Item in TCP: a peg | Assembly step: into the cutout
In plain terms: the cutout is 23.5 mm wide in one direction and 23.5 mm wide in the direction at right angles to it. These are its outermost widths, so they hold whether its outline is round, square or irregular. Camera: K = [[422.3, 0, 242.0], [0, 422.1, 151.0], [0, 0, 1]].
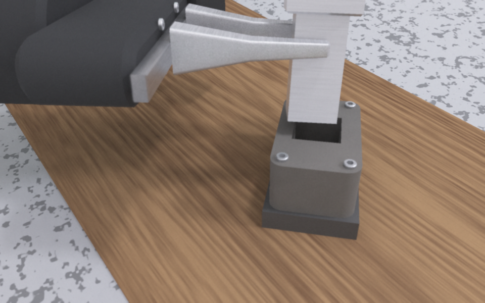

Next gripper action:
Tilt the peg's back end 15 deg toward the camera, pivoting on its leading end. Twist it 8 deg clockwise, as seen from its back end. Move the peg 0.0044 m right and 0.0031 m toward the camera. Then guide it straight in.
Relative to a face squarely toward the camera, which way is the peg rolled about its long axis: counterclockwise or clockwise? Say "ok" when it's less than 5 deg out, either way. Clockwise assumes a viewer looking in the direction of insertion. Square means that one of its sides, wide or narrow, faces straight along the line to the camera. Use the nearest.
Counterclockwise
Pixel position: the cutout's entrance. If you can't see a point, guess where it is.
(317, 128)
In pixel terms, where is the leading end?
(309, 115)
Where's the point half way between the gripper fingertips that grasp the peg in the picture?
(325, 39)
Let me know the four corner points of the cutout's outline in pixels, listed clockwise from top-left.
(296, 114), (341, 118), (341, 143), (291, 138)
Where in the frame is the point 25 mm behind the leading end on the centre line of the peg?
(314, 65)
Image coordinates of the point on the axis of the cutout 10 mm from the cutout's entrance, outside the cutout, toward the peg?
(319, 110)
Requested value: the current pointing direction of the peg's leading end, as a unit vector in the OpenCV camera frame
[-0.04, 0.93, 0.37]
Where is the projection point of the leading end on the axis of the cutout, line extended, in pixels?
(318, 119)
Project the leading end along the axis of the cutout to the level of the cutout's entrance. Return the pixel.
(309, 124)
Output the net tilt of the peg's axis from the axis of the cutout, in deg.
15
